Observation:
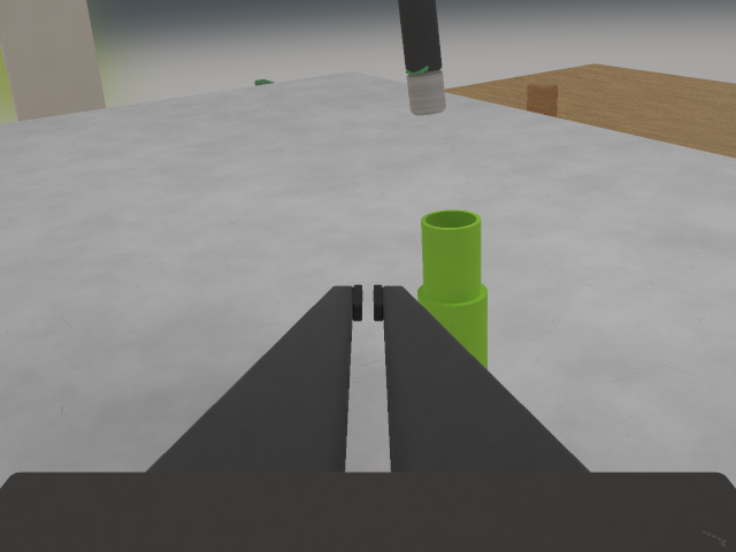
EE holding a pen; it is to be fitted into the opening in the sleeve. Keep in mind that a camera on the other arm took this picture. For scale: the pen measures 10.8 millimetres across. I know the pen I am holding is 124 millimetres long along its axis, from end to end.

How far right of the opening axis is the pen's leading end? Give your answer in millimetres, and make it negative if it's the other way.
-6.0

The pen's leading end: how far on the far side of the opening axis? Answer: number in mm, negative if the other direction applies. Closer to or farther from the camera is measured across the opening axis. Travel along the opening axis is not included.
4.8

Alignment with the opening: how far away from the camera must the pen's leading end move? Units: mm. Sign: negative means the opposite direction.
-4.8
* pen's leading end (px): [428, 112]
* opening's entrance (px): [450, 219]
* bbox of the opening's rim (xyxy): [425, 210, 476, 227]
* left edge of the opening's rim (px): [425, 219]
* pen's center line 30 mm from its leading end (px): [417, 8]
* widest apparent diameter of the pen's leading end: 29 px
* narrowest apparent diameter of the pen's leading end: 4 px
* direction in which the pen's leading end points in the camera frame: [0.13, 0.94, 0.31]
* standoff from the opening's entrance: 32.4 mm
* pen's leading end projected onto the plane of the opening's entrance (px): [431, 214]
